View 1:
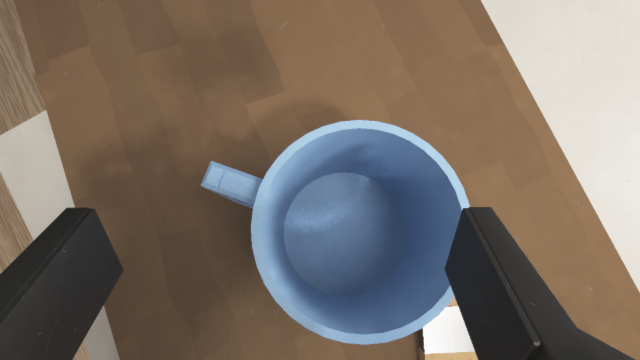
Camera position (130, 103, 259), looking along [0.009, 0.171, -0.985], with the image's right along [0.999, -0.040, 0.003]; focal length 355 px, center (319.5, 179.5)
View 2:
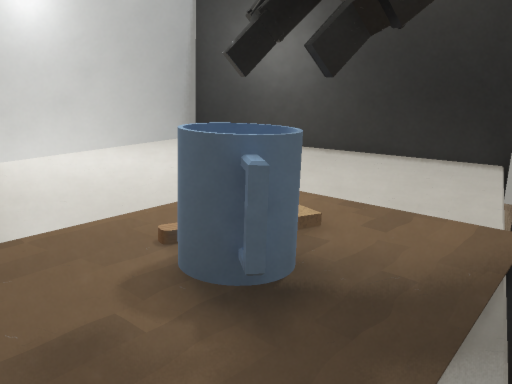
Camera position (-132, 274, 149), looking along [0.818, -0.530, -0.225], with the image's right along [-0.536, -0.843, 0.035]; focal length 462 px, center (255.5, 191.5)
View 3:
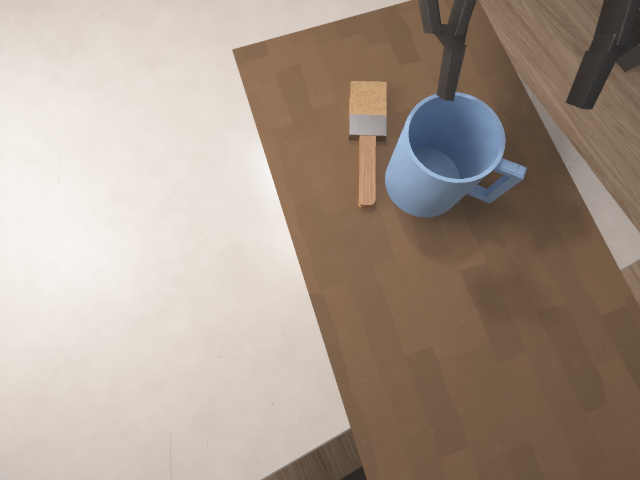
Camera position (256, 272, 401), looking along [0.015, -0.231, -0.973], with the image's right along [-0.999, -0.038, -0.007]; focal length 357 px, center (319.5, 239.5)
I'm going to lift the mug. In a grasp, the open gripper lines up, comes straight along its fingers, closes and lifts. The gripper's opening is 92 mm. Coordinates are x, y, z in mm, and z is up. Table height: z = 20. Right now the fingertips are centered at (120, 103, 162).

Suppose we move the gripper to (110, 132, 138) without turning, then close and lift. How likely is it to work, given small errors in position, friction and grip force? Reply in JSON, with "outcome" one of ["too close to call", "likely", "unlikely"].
{"outcome": "unlikely"}

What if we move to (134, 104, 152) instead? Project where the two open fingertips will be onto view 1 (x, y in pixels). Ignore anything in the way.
(176, 236) and (485, 236)

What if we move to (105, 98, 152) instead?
(80, 261) and (391, 260)

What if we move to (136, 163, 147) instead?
(194, 61) and (463, 61)

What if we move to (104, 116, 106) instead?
(149, 212) and (363, 212)
